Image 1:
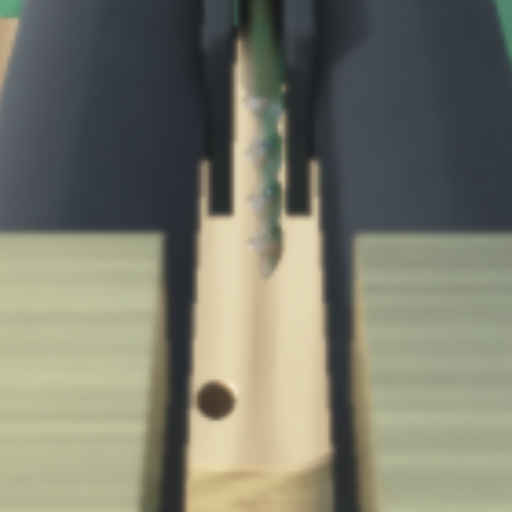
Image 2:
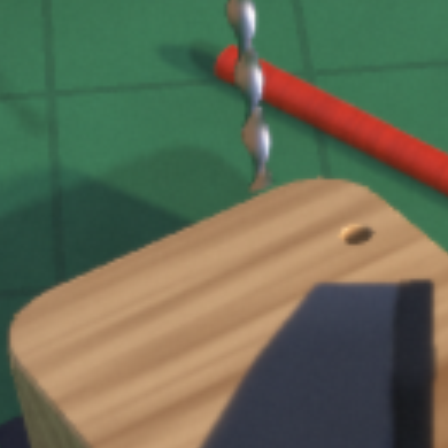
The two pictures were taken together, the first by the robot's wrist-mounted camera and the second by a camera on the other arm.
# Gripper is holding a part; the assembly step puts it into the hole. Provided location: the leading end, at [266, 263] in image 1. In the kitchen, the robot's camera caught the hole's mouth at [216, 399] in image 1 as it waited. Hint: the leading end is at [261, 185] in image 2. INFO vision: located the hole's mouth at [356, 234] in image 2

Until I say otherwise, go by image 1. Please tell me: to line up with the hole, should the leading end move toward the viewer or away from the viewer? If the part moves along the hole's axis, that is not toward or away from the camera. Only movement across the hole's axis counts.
Toward

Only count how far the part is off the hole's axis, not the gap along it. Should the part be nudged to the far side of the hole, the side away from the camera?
No

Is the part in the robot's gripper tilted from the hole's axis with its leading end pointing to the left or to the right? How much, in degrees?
0.8° right

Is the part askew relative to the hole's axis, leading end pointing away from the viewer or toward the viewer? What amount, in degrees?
1.2° away
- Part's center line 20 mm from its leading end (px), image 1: [263, 167]
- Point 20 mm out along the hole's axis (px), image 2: [340, 108]
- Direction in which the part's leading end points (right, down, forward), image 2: [0.05, 0.82, 0.56]
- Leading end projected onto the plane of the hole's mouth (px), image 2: [271, 249]
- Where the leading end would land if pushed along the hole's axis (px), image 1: [265, 308]

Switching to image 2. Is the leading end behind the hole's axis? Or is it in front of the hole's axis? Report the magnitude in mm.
0.6 mm in front
